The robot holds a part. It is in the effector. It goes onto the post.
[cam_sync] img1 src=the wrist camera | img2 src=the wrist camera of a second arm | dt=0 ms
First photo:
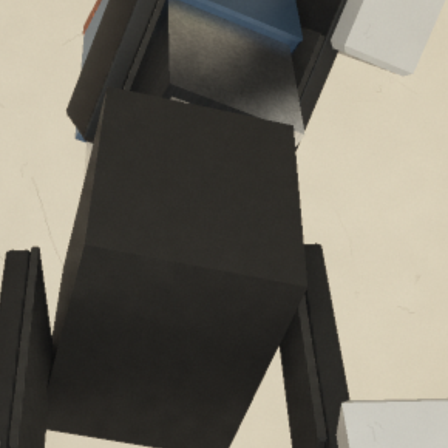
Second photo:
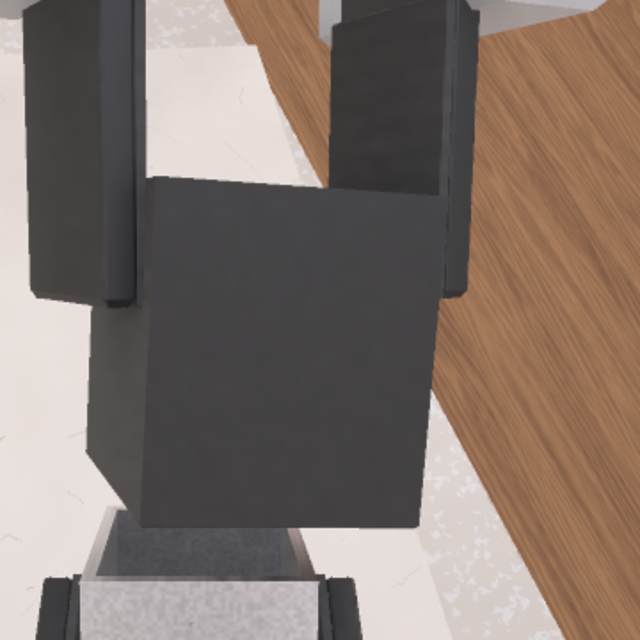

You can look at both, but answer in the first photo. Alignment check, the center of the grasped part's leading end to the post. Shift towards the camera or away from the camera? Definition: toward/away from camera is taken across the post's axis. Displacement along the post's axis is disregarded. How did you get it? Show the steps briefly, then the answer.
The first photo: leading end at x=170, y=199, post at x=187, y=184
The second photo: leading end at x=232, y=487, post at x=199, y=538
Let g be the gap along the axis, d the offset away from the first photo's camera, and s the offset to the right in the first photo
s ≈ -2.8 mm
In the first photo it looks 2.3 mm out along the axis: 0.69 g + 0.73 d + 0.01 s = 2.3
In the second photo it looks 5.6 mm out along the axis: 0.97 g + 0.21 d - 0.11 s = 5.6
Solving: g = 6.0 mm, d = -2.5 mm
=> away
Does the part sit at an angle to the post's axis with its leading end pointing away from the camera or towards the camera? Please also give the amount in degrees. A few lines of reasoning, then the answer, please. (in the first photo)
Leading end at x=170, y=199
30 mm back along its center line: x=162, y=355
If it were straight, that would be at x=173, y=358
The difference has a component of 3.1 px towards the camera
At about 4.66 px/mm, that's 3.1 / 4.66 = 0.7 mm
Its rear end leans asin(0.7 / 30) = 1° that way, so its leading end points away from the camera
=> away, 1°
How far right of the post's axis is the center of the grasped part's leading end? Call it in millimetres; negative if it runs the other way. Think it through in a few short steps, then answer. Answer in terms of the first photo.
Leading end at x=170, y=199, post at x=187, y=184
Gap along the axis ≈ 6.0 mm
Pushed straight on, it lands at x=170, y=173
Its miss has a component of 17.4 px left
Scale that way ≈ 6.29 px/mm
Offset = 17.4 / 6.29 = 2.8 mm
=> -2.8
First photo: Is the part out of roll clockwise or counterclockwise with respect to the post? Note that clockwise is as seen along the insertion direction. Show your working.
Across its leading end, its midline runs from x=83, y=182 to x=255, y=216
Matched to the post, that would run from x=89, y=168 to x=248, y=229
So it's rolled about 13° counterclockwise
=> counterclockwise
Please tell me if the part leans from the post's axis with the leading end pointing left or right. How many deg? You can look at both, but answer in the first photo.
right, 3°
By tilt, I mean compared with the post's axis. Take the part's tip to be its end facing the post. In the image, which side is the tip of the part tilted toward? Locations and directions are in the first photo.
Right
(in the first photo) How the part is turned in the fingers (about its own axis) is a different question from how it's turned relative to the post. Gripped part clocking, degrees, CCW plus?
-14°
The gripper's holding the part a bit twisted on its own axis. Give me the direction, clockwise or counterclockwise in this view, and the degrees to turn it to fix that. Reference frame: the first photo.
Counterclockwise, 14°
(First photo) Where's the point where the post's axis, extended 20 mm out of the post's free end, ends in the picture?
x=191, y=279
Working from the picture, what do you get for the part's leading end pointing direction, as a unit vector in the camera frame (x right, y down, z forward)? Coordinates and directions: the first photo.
[0.04, -0.65, 0.76]
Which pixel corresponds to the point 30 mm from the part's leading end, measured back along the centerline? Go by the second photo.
x=249, y=206
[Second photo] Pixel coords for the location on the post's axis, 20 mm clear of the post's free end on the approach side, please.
x=199, y=358
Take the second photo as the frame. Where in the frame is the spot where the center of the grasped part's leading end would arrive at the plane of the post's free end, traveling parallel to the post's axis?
x=231, y=541
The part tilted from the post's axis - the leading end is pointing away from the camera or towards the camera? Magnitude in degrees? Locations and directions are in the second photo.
0°
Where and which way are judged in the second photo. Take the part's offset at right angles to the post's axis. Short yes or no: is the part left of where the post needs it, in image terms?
No
